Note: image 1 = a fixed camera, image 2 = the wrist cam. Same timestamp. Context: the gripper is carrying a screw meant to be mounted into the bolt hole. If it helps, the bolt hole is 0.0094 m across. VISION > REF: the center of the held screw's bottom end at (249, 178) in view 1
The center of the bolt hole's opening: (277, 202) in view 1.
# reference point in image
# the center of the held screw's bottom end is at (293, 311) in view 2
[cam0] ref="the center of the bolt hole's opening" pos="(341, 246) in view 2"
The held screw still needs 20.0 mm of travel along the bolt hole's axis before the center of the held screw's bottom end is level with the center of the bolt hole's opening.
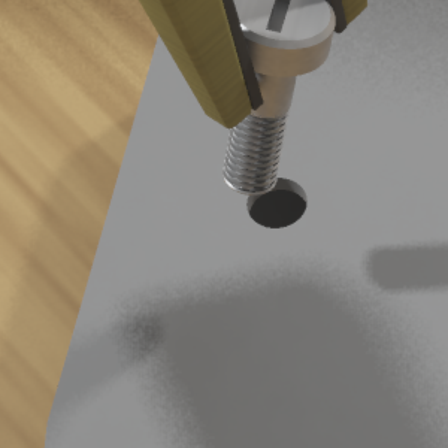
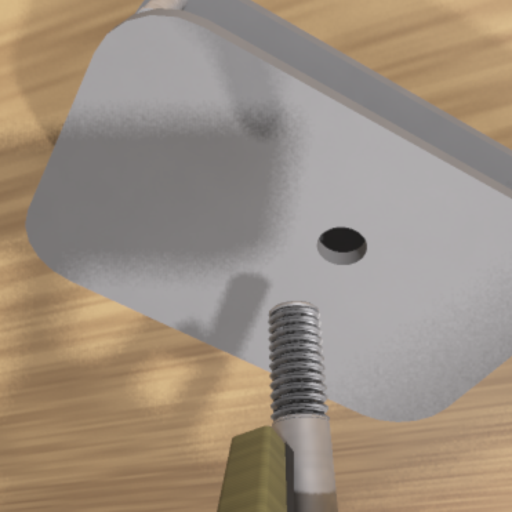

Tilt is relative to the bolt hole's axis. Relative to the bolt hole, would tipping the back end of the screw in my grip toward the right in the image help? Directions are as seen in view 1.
No

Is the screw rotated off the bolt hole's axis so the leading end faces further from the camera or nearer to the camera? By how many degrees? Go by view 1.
nearer, 11°

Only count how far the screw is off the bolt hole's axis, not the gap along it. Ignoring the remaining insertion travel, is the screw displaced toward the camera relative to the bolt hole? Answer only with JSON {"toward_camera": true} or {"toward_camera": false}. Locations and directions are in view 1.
{"toward_camera": true}

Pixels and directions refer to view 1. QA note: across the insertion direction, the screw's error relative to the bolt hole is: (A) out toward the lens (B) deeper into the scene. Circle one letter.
A
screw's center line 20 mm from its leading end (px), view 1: (268, 73)
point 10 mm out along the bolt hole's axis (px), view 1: (270, 167)
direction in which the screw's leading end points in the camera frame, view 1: [-0.24, 0.73, 0.64]
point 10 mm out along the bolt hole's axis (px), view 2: (341, 287)
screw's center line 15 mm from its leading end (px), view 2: (300, 422)
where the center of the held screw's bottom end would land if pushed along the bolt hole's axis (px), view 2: (303, 224)
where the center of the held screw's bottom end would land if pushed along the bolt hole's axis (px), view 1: (263, 250)
